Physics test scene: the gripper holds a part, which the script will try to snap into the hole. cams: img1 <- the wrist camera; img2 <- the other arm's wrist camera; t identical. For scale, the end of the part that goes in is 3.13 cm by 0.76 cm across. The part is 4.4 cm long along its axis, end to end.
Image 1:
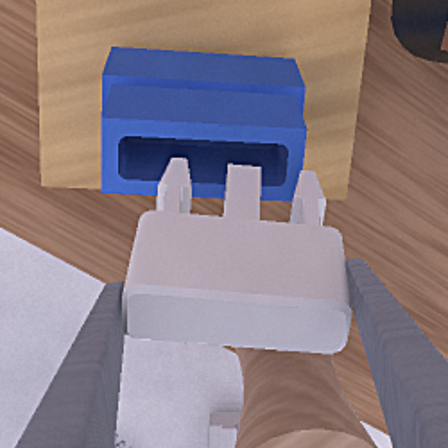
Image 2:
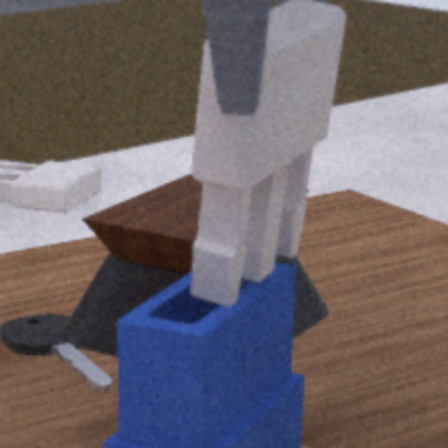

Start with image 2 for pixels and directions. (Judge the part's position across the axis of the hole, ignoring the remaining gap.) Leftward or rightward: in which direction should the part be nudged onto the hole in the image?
Leftward

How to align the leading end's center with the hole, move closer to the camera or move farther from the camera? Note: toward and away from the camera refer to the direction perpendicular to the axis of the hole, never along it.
closer

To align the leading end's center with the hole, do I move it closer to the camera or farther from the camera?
closer

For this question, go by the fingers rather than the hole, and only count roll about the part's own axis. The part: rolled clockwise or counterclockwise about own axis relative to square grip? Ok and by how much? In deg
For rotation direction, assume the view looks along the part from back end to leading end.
clockwise, 9.8 degrees

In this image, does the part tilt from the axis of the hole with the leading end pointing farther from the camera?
yes

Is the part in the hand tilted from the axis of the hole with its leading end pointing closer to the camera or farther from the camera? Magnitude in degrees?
farther, 6.1 degrees

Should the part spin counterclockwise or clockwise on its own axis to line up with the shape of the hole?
counterclockwise

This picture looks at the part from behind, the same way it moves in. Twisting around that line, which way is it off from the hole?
Clockwise.

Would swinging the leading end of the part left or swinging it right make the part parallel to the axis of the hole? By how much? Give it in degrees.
right, 5.3 degrees

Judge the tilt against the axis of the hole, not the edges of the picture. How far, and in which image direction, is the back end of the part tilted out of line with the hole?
5.3° to the right
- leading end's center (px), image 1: (242, 181)
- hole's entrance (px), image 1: (203, 161)
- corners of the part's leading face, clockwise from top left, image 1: (171, 157), (316, 171), (310, 204), (169, 191)
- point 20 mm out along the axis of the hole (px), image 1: (204, 203)
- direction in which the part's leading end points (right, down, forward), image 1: [-0.03, -0.52, 0.85]
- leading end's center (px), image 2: (246, 272)
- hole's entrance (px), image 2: (211, 290)
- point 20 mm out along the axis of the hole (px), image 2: (213, 177)
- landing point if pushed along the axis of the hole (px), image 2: (245, 280)
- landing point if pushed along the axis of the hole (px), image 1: (242, 178)

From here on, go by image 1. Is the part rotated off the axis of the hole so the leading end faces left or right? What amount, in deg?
right, 4.2 degrees

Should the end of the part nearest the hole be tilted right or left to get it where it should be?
left
